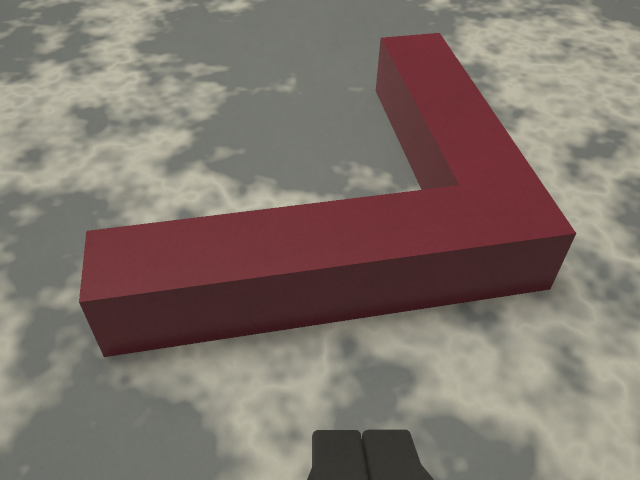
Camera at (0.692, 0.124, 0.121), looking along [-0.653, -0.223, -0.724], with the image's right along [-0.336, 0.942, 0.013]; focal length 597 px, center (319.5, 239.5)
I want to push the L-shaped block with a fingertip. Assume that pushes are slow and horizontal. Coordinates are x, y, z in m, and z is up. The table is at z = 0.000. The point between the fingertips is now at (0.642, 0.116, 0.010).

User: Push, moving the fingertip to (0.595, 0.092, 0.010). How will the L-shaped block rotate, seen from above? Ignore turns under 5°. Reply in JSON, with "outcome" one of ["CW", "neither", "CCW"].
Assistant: {"outcome": "CW"}

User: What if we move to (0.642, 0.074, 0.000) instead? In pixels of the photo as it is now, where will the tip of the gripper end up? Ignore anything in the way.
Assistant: (177, 406)

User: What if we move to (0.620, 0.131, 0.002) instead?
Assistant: (451, 397)
